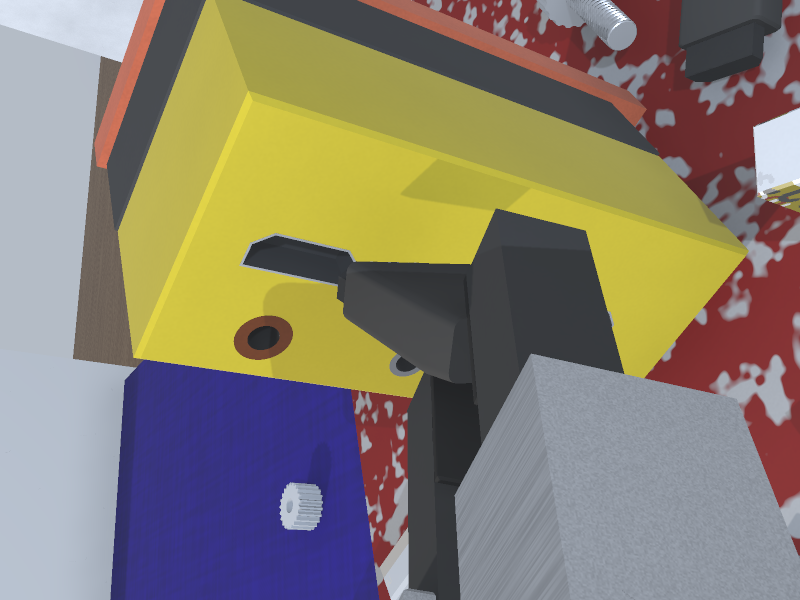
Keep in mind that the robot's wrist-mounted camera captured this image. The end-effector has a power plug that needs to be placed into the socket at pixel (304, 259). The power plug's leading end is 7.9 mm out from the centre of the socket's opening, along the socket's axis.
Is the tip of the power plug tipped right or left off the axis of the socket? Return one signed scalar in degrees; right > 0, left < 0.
-15

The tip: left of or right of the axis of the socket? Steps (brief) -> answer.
Tip at [390, 280], socket at [304, 259]
Gap along the axis ≈ 7.9 mm
Pushed straight in, it lands at [378, 255]
Its miss has a component of 70.7 px right
Scale that way ≈ 5.13 px/mm
Offset = 70.7 / 5.13 = 13.8 mm
=> Right

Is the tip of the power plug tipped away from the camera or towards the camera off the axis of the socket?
Away

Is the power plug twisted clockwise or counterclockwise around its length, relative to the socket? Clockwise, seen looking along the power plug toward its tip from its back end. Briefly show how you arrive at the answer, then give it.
Across its tip, its midline runs from [388, 298] to [392, 261]
Matched to the socket, that would run from [385, 297] to [395, 262]
So it's rolled about 12° counterclockwise
=> Counterclockwise

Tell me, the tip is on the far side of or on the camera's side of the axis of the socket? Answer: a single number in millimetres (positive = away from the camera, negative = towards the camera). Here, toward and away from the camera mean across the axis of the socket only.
6.2

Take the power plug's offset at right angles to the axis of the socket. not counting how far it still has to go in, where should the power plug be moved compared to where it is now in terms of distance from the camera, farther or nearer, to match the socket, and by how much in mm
nearer, 6.2 mm

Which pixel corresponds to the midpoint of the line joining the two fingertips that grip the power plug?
[488, 325]

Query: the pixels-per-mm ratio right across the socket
5.2

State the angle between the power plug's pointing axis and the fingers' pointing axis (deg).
35°

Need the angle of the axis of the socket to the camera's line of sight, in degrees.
40°

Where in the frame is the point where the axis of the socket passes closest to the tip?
[313, 285]

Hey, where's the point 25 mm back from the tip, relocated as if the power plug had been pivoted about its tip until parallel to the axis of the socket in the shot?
[432, 371]

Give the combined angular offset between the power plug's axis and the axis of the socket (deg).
26°
